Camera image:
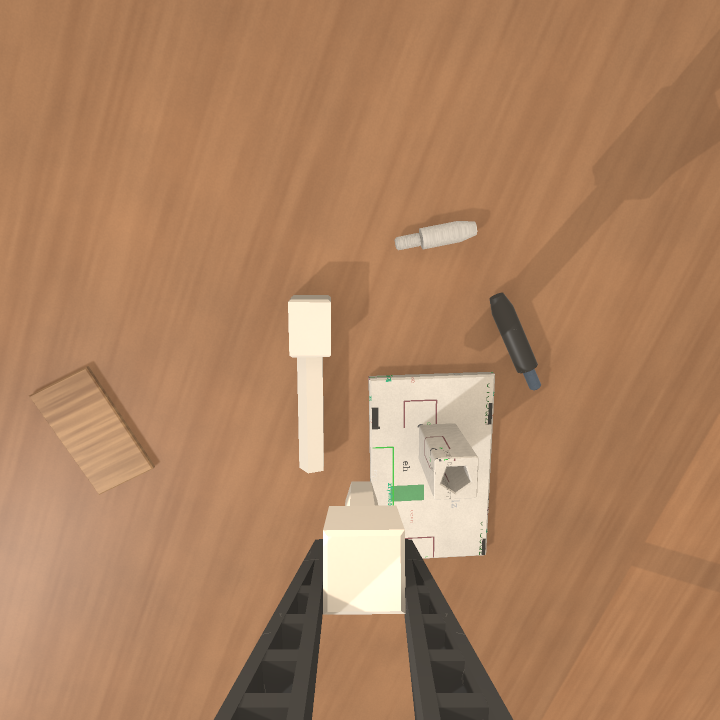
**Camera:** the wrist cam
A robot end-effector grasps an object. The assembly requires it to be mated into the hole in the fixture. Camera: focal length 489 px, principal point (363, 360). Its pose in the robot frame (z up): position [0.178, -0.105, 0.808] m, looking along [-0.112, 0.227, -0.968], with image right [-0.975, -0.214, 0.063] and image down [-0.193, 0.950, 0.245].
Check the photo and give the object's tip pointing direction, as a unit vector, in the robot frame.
[-0.11, 0.29, -0.95]
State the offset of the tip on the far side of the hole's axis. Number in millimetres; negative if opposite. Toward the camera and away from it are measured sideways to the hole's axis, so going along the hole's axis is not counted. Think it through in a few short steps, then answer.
Tip at (361, 495), hole at (456, 478)
Gap along the axis ≈ 12.6 mm
Pushed straight in, it lands at (359, 478)
Its miss has a component of 28.8 px toward the camera
Scale that way ≈ 2.3 px/mm
Offset = 28.8 / 2.3 = 12.5 mm
Final answer: -12.5
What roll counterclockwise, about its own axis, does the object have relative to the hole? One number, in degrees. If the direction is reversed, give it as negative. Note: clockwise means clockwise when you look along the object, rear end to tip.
-1
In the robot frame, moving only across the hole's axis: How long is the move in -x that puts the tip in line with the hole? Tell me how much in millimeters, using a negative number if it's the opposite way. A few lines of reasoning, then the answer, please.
Move right ≈ 36.3 mm, along [-0.87, -0.49, 0.00]
Move away from the camera ≈ 12.5 mm, along [-0.49, 0.87, 0.00]
x: 36.3 × -0.87 + 12.5 × -0.49 = -37.7 mm
Final answer: 37.7
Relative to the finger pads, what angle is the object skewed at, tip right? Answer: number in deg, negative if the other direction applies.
-1
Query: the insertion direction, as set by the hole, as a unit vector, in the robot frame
[0.00, 0.00, -1.00]
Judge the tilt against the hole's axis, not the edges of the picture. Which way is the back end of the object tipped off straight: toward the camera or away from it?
The back end is tipped toward the camera.
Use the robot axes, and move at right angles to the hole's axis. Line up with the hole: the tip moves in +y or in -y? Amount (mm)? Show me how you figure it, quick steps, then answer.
Move right ≈ 36.3 mm, along [-0.87, -0.49, 0.00]
Move away from the camera ≈ 12.5 mm, along [-0.49, 0.87, 0.00]
y: 36.3 × -0.49 + 12.5 × 0.87 = -6.9 mm
Final answer: -y, 6.9 mm
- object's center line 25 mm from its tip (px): (361, 511)
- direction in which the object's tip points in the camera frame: [-0.01, 0.07, 1.00]
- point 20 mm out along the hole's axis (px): (470, 505)
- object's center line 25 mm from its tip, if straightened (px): (365, 535)
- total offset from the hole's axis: 38.4 mm
